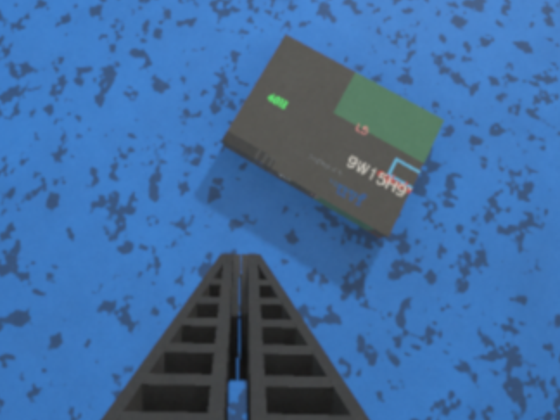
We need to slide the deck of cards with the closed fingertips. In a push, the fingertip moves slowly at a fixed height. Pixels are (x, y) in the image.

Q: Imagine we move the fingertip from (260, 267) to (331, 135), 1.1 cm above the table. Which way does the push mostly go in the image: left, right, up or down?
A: up

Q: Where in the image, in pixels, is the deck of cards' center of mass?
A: (331, 133)

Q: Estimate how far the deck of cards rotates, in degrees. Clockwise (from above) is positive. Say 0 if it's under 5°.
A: 0
